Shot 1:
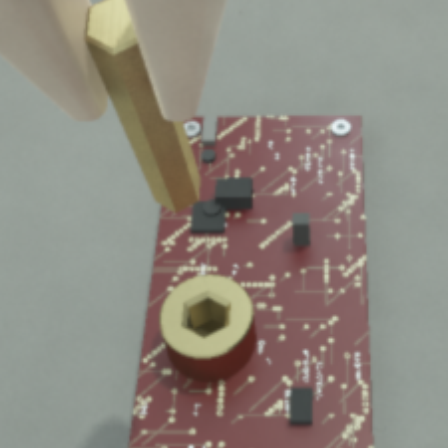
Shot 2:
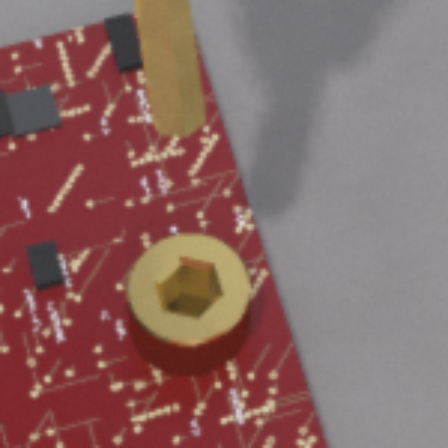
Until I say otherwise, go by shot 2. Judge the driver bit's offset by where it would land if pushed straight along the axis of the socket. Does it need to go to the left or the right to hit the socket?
right

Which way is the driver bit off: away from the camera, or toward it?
away

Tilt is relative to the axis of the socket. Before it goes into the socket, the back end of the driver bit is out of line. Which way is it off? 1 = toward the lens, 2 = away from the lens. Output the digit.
2

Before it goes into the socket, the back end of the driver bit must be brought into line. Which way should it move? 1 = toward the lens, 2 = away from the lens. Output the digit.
1

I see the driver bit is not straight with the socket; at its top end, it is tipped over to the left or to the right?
It is tipped to the left.
